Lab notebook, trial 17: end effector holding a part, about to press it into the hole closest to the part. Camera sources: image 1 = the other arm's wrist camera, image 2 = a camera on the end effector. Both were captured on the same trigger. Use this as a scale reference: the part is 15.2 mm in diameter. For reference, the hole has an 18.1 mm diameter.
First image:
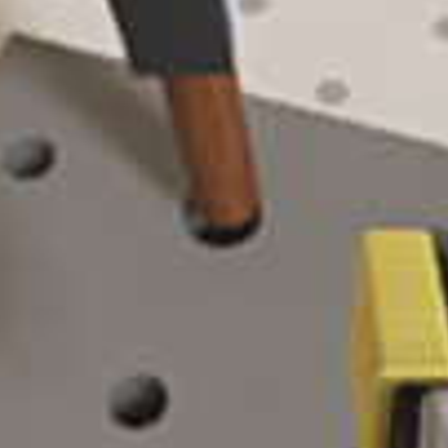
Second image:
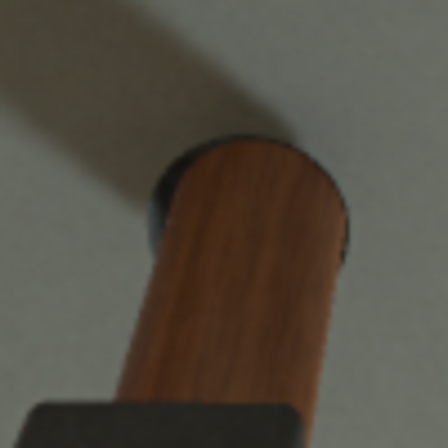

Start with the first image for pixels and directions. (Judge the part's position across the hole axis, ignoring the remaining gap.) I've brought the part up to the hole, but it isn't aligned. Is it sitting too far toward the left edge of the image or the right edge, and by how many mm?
The right edge, 1.4 mm
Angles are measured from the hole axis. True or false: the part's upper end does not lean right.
true
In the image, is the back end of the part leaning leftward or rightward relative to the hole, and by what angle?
Leftward, 4°
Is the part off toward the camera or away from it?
away
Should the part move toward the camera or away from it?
toward
